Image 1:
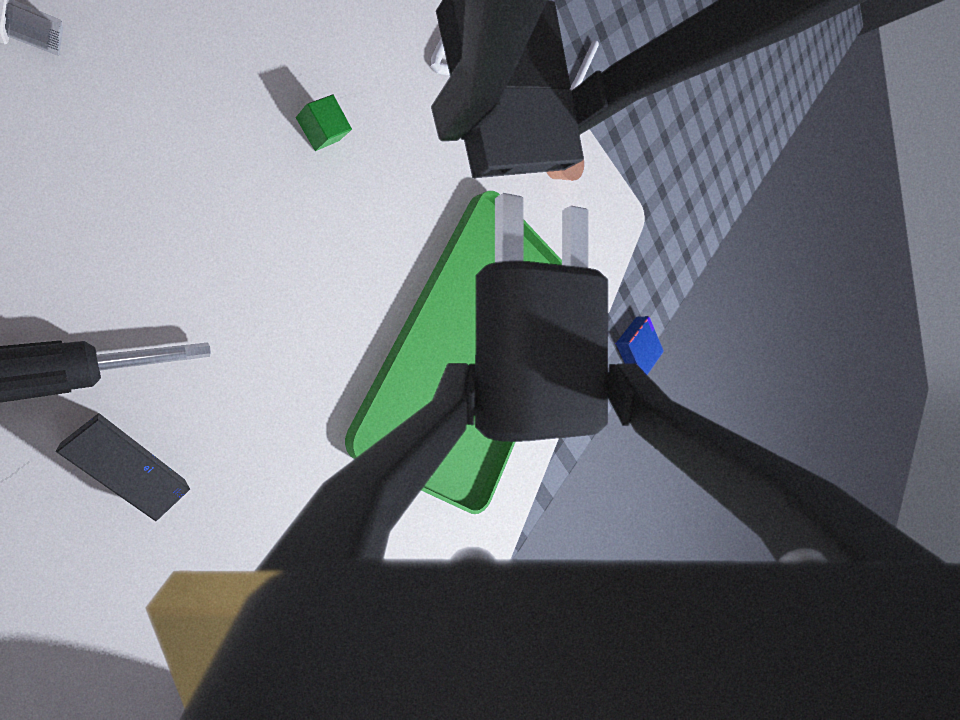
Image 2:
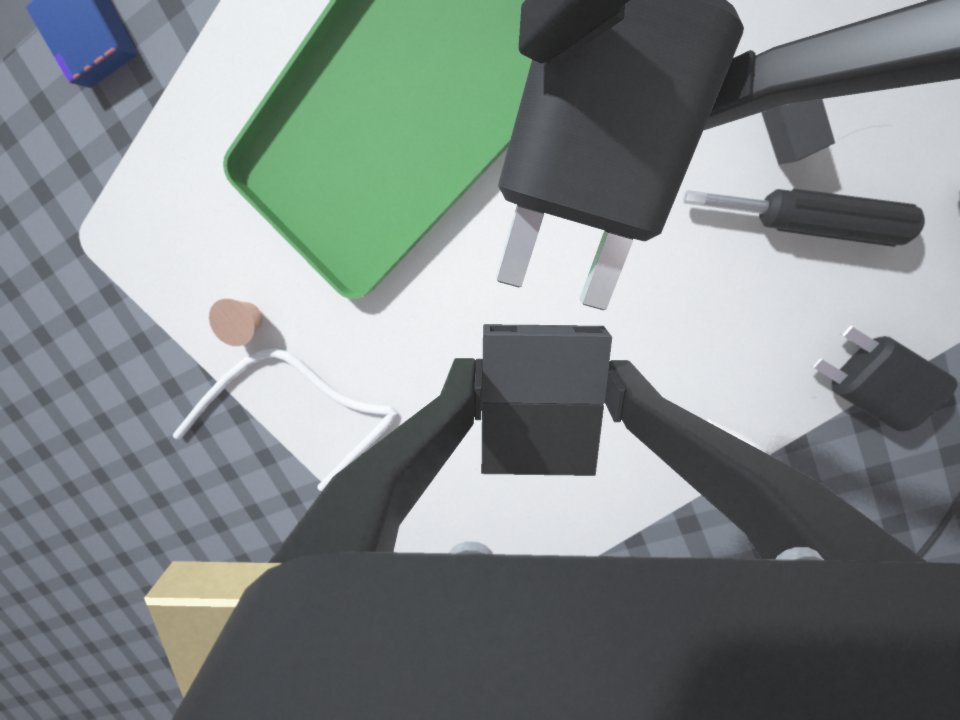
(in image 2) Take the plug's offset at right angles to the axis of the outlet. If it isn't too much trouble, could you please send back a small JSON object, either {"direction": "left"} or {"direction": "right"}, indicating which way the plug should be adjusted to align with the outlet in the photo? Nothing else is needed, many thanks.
{"direction": "left"}

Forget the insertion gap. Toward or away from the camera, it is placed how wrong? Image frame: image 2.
Too much toward the camera

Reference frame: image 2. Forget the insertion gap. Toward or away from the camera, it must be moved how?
Away from the camera

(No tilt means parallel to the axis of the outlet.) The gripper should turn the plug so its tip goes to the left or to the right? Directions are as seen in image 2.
So the tip goes to the right.

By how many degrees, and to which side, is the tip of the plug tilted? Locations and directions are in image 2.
15° to the left

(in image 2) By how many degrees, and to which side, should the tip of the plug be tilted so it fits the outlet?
15° to the right
